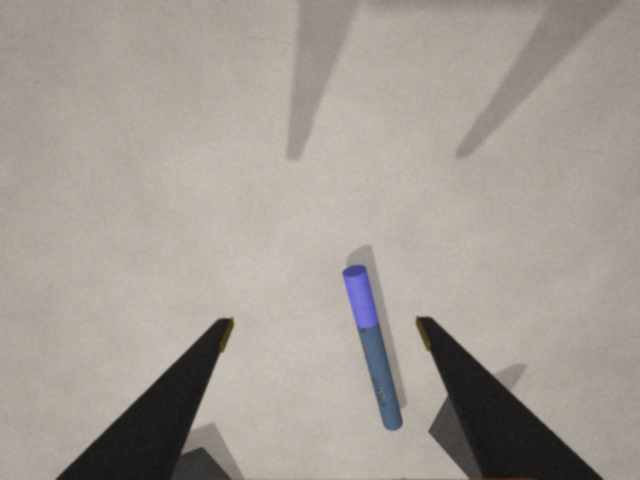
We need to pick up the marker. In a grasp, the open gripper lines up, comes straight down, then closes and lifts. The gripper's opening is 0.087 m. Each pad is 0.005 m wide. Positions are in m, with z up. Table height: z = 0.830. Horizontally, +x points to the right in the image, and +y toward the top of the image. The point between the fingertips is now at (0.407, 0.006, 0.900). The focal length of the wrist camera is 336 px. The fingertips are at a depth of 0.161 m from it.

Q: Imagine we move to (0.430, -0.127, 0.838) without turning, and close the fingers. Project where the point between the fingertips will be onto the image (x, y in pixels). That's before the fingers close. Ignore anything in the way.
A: (351, 415)

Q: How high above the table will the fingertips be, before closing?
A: 0.008 m

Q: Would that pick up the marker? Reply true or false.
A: true

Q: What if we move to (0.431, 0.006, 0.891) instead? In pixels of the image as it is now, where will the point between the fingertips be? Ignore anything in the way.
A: (373, 310)

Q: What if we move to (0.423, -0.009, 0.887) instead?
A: (354, 330)
